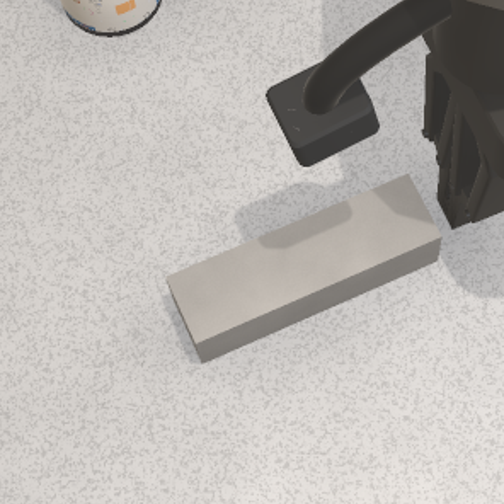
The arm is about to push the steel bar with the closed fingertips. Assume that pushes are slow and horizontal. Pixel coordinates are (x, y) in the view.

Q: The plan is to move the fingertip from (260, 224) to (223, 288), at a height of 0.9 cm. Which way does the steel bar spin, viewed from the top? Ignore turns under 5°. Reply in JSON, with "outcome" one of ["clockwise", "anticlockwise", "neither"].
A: {"outcome": "anticlockwise"}
